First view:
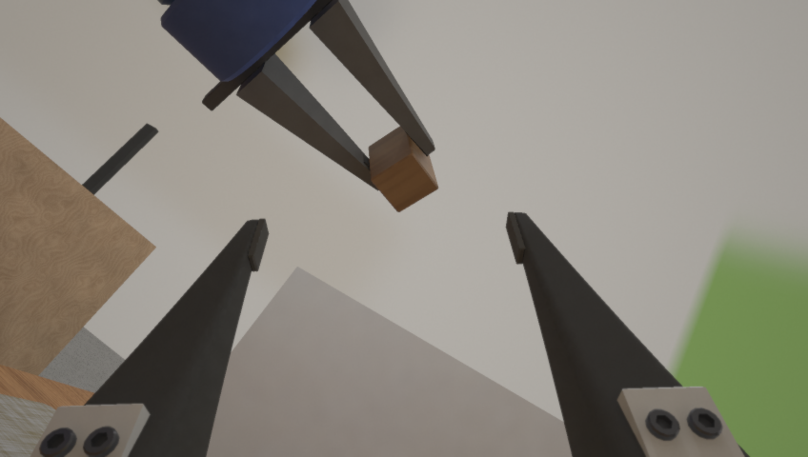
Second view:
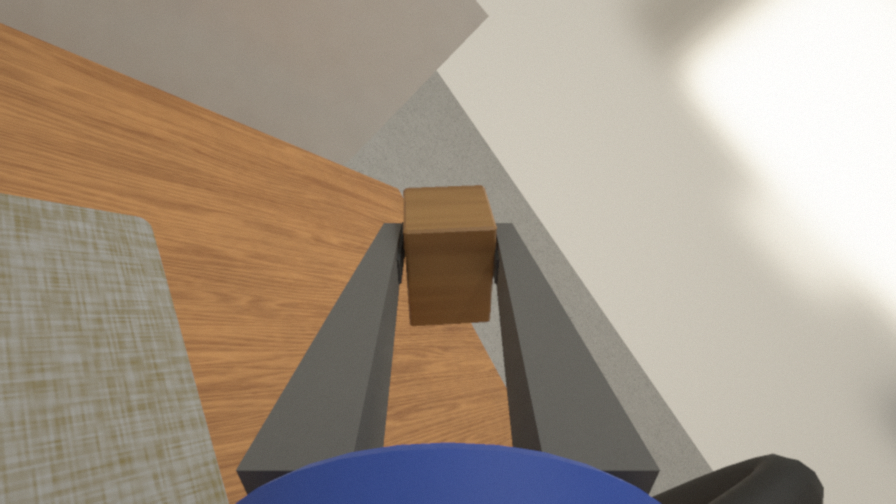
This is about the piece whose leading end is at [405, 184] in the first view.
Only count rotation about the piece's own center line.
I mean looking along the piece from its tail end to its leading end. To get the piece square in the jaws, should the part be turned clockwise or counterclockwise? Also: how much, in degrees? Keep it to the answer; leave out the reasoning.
clockwise, 5°

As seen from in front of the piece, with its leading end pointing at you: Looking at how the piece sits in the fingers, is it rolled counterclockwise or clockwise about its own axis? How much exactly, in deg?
clockwise, 5°
